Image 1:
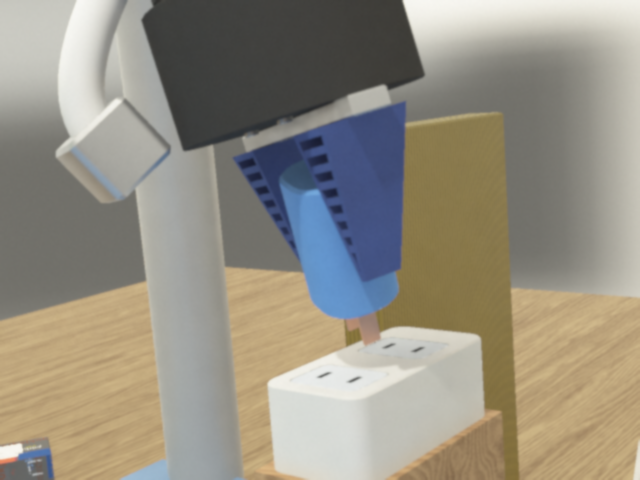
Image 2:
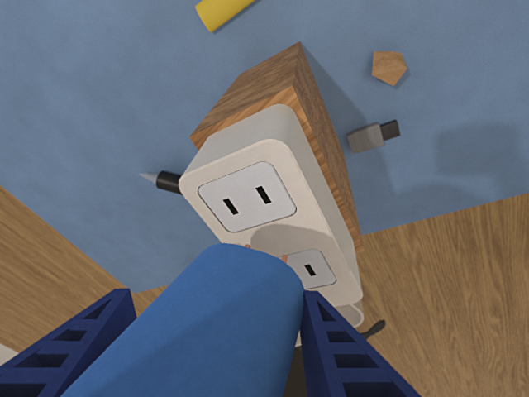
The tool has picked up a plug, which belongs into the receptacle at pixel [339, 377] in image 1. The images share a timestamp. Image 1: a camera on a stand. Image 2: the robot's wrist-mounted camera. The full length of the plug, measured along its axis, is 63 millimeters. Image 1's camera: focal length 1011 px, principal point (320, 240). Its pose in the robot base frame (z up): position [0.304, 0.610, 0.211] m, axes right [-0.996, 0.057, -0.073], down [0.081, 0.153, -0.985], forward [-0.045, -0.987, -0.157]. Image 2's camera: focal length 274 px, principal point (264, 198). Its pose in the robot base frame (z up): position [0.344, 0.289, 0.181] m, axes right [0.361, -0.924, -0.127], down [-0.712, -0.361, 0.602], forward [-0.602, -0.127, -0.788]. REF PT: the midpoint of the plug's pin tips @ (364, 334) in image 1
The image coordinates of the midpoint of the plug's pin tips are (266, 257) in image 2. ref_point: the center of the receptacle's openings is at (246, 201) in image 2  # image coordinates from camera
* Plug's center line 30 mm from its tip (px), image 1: (346, 259)
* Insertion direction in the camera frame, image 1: [0.07, 0.98, 0.16]
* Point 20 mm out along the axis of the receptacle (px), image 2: (233, 245)
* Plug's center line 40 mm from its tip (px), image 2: (205, 364)
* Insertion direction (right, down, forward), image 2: [0.13, -0.60, 0.79]
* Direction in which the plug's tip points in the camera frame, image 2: [0.31, -0.35, 0.88]
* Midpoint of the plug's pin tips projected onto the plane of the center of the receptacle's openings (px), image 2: (269, 234)
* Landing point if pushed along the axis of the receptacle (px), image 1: (366, 364)

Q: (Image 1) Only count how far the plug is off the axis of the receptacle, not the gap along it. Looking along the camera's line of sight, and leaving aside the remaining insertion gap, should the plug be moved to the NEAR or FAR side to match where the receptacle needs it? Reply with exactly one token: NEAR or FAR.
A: NEAR

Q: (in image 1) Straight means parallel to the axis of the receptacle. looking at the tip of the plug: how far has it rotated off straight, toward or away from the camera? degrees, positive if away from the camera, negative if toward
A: +16.6°

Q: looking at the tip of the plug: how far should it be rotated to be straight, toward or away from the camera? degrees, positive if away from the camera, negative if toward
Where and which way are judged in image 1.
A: -16.6°

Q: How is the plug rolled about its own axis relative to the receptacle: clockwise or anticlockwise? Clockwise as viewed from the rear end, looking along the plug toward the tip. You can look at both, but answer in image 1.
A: Clockwise

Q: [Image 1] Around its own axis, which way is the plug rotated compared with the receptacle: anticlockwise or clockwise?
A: Clockwise

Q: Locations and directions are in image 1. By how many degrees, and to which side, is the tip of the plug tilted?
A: 8.7° to the right

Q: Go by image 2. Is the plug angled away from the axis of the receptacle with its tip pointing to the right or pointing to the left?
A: Right

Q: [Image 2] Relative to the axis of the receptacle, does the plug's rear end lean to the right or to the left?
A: Left
